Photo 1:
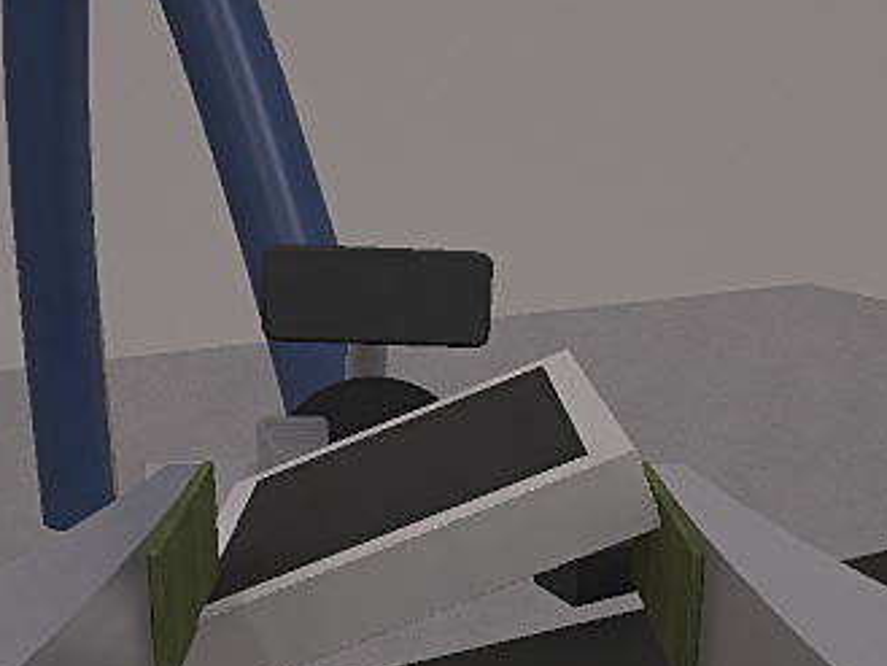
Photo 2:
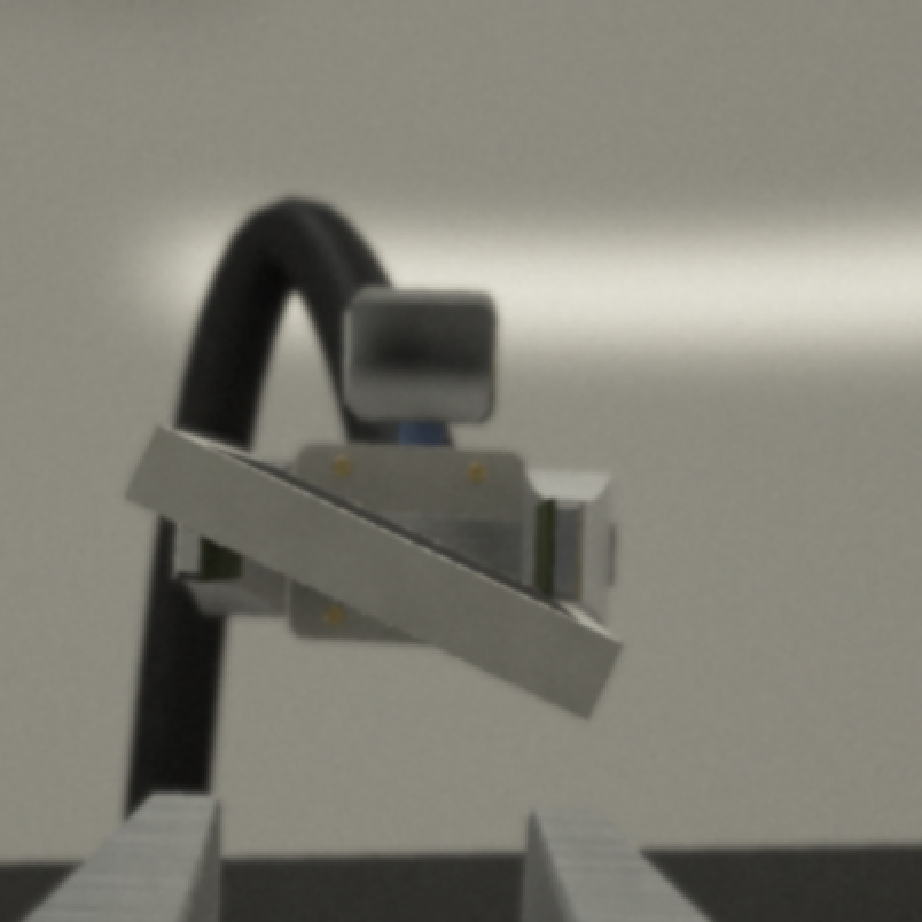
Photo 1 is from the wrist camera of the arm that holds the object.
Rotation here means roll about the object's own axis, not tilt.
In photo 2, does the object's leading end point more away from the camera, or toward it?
Toward

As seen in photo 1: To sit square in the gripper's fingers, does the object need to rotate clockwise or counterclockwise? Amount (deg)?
Clockwise, 22°
